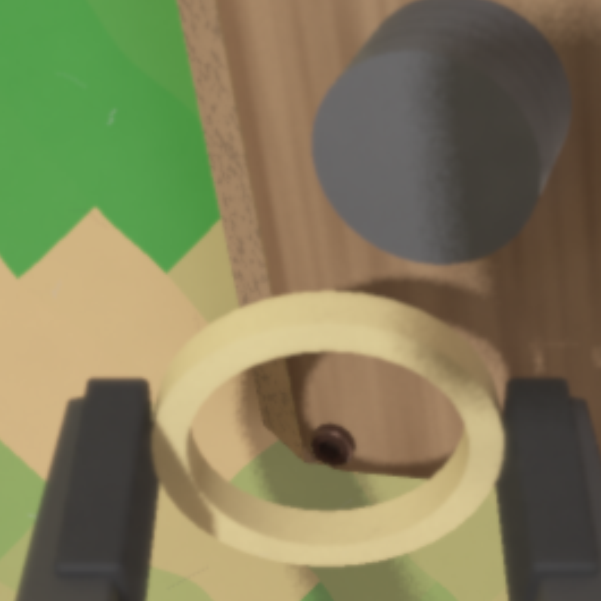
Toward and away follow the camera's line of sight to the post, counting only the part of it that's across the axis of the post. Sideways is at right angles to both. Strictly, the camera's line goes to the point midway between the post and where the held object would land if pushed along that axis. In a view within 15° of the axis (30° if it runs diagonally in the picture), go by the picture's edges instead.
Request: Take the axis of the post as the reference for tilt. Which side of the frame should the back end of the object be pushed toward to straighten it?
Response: Left
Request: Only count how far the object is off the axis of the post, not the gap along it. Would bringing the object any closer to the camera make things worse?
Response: No
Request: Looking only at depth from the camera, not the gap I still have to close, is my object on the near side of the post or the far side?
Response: It's on the far side.
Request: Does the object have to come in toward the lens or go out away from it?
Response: in
